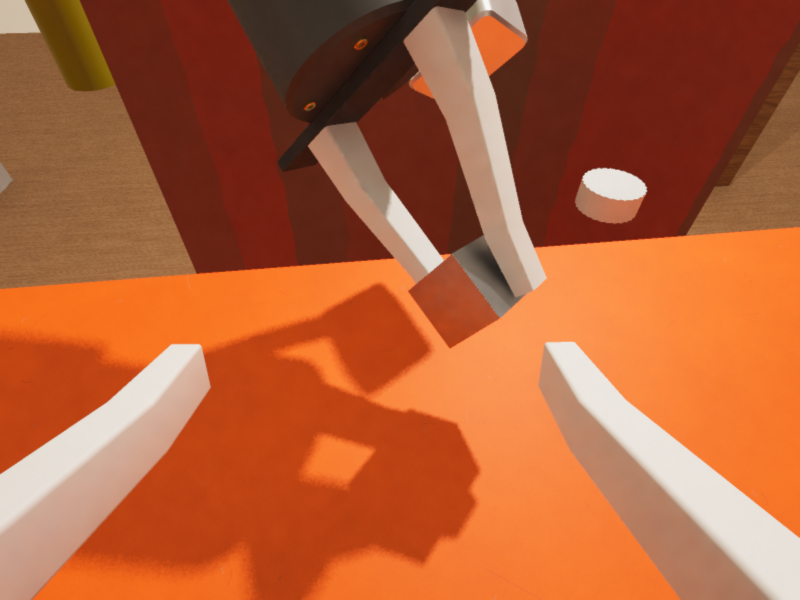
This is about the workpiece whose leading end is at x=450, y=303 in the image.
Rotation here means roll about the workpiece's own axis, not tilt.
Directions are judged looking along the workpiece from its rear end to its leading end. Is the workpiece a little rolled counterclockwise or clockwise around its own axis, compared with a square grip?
clockwise

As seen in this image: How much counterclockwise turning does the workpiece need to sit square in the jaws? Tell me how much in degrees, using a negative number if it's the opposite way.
-11

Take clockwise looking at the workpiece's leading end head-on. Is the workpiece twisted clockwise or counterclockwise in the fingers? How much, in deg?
11 deg counterclockwise
